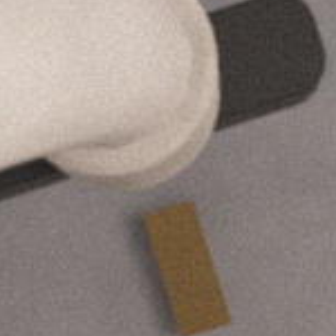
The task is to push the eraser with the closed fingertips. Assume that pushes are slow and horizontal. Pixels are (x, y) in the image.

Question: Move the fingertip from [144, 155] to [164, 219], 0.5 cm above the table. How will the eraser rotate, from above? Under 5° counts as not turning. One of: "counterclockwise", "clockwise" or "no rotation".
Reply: no rotation
